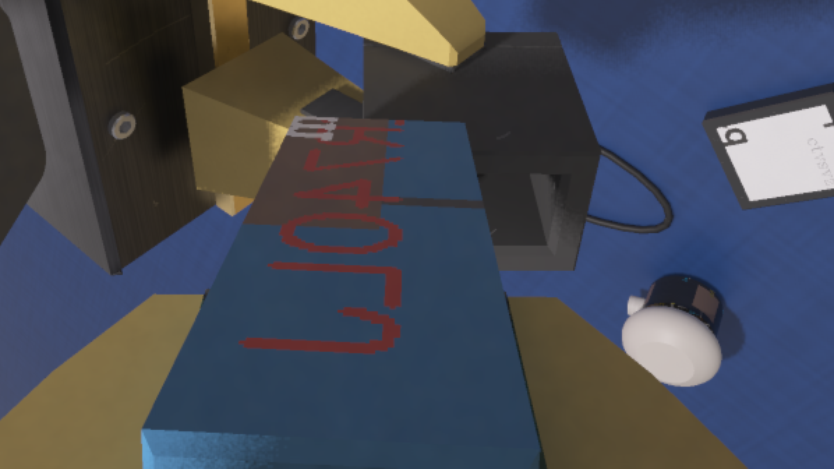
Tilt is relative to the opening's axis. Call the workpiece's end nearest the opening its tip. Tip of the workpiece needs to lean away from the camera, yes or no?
No
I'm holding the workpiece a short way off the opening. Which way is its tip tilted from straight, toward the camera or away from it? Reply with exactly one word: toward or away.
away
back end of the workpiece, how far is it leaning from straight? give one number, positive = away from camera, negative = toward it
-21°
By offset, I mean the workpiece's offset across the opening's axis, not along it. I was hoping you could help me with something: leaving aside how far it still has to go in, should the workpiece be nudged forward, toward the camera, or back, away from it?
back
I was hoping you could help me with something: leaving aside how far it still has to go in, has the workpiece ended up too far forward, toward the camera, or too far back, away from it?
forward
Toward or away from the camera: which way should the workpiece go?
Away from the camera
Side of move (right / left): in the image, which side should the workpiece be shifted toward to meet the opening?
Right
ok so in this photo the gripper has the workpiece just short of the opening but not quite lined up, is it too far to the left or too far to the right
too far to the left
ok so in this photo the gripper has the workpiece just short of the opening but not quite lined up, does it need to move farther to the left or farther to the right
farther to the right
